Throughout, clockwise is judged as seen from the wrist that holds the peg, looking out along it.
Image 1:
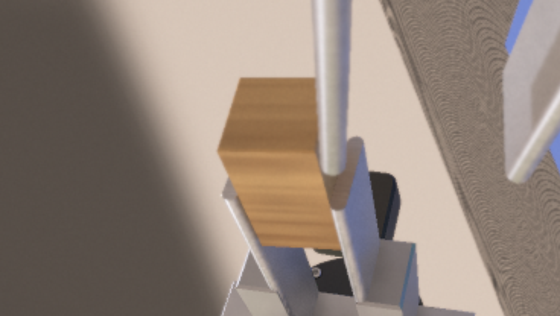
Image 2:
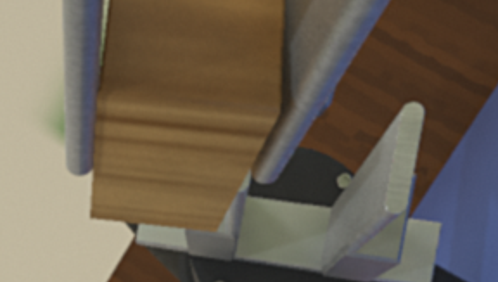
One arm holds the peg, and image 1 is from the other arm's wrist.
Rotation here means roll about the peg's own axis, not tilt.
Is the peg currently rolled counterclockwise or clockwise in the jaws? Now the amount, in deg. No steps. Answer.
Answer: 4.1° clockwise
